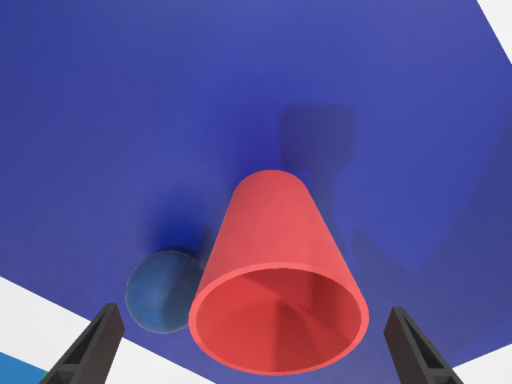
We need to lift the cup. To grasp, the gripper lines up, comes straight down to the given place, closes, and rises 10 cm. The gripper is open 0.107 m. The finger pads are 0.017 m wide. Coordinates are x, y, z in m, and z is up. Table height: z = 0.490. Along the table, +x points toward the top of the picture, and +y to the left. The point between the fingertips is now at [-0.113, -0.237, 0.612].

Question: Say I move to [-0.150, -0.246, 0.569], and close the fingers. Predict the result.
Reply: It's held firmly, and lifts cleanly.
